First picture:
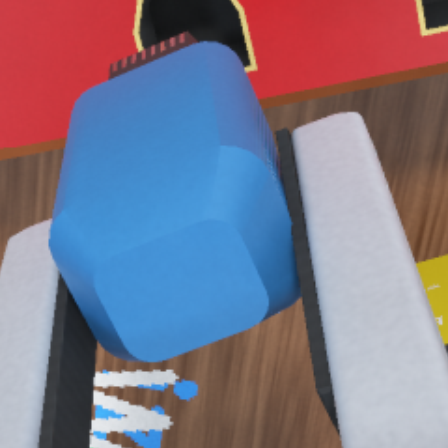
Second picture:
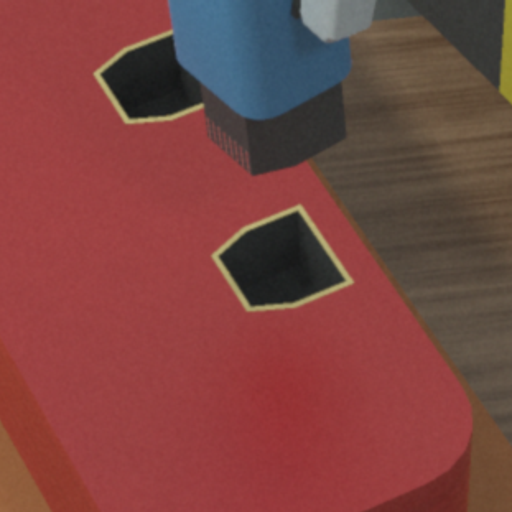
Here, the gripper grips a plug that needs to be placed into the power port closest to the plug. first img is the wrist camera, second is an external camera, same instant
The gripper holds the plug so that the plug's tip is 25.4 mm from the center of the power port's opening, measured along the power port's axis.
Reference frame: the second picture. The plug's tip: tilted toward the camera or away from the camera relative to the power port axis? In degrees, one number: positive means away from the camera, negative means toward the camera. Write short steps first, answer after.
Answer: If it were straight, the plug would be seen about 43° from end-on
It's seen about 50° from end-on
Its back end leans 50 - 43 = 7° away from the camera, so its tip points toward the camera
Answer: -7
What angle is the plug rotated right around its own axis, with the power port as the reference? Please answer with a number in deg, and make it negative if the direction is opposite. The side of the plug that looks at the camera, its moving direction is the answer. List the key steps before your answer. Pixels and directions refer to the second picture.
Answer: Across its tip, its midline runs from (230, 158) to (314, 112)
Matched to the power port, that would run from (226, 153) to (318, 116)
So it's rolled about 9° right
Answer: +9
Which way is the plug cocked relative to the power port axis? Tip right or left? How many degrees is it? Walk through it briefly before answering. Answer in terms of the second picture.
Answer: Tip at (272, 135)
20 mm back along its center line: (257, 8)
If it were straight, that would be at (267, 21)
The difference has a component of 9.5 px left
At about 8.2 px/mm, that's 9.5 / 8.2 = 1.2 mm
Its back end leans asin(1.2 / 20) = 3° that way, so its tip points right
Answer: Right, 3°
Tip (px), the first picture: (170, 96)
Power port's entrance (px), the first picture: (190, 31)
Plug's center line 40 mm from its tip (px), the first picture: (179, 246)
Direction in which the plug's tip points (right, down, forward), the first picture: [0.01, -0.41, 0.91]
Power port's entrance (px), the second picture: (278, 263)
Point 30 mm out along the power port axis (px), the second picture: (271, 109)
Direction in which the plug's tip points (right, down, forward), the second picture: [0.08, 0.62, 0.78]
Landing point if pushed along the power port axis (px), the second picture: (278, 263)
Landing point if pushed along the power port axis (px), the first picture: (190, 31)
